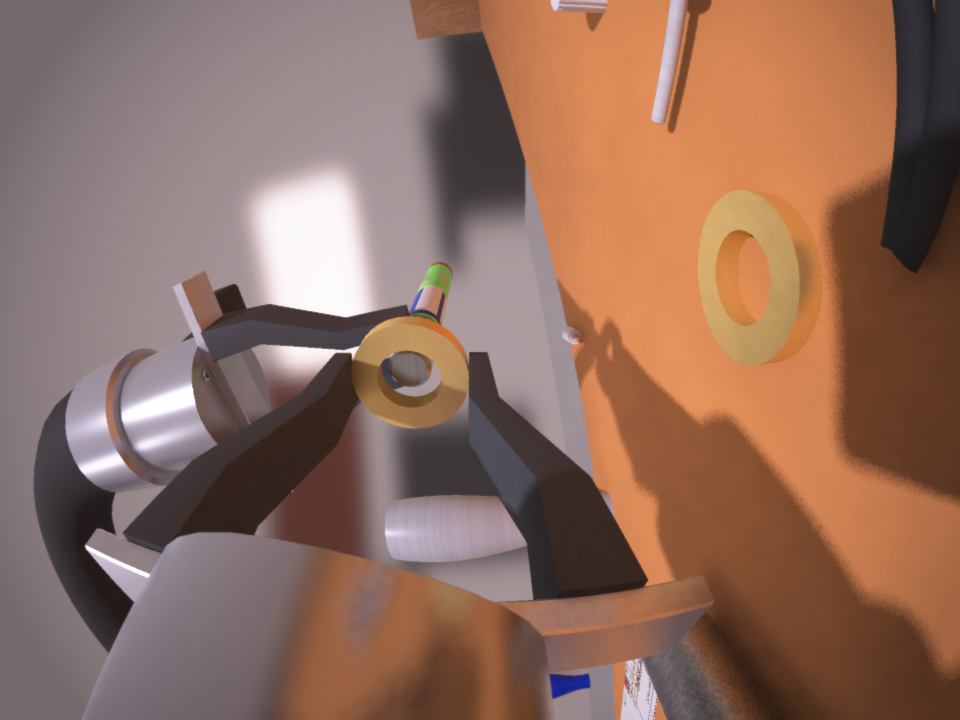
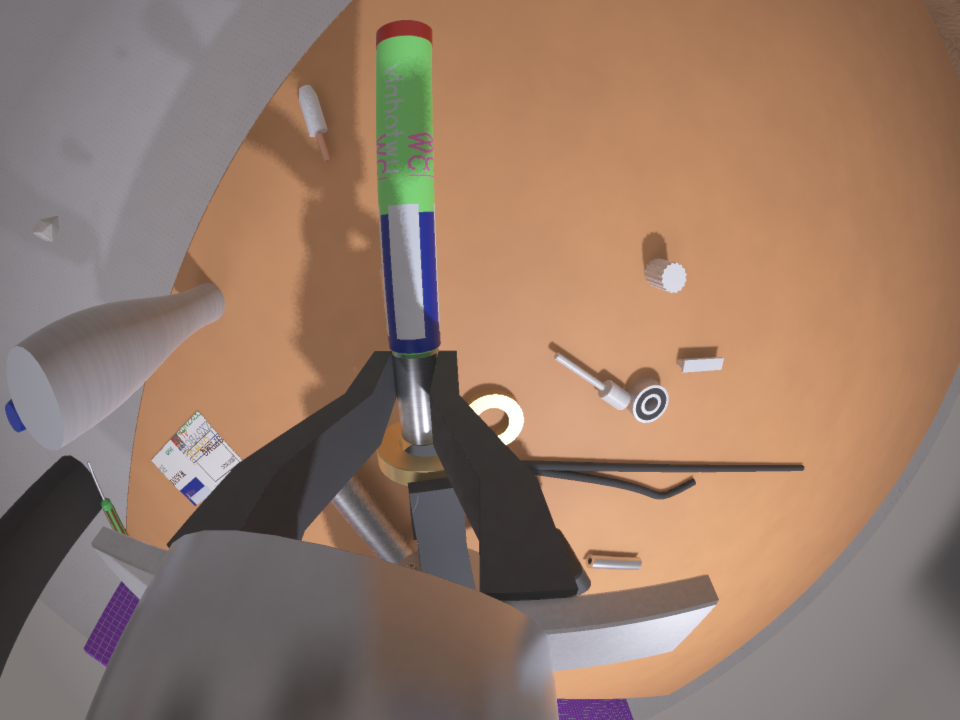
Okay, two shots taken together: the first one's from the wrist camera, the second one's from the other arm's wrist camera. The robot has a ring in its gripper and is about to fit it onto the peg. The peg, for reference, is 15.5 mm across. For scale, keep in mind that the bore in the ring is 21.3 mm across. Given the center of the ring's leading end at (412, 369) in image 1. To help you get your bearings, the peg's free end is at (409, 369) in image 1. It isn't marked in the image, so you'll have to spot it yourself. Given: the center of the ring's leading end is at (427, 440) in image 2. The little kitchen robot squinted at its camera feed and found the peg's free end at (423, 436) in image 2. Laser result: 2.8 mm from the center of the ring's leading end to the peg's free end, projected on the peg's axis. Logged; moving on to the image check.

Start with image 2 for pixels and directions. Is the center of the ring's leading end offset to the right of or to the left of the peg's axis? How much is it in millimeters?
Right, 1.4 mm
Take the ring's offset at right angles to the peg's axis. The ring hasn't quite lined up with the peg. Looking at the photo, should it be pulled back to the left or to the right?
It should be pulled back to the left.
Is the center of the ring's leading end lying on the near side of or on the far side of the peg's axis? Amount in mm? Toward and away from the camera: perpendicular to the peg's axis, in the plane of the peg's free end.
Far side, 1.6 mm
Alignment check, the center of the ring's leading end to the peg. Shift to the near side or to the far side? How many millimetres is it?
Near side, 1.6 mm
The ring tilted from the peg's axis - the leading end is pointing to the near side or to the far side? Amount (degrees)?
0 degrees
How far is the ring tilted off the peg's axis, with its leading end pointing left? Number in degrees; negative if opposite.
-1
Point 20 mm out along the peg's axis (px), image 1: (399, 400)
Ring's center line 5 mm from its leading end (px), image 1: (409, 377)
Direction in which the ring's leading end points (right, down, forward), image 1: [-0.01, -0.47, 0.88]
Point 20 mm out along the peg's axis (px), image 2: (428, 479)
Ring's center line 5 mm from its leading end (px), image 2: (428, 451)
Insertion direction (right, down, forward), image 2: [-0.02, -0.93, -0.37]
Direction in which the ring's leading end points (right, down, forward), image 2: [-0.01, -0.93, -0.37]
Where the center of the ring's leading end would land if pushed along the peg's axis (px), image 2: (427, 433)
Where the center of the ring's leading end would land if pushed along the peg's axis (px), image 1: (413, 366)
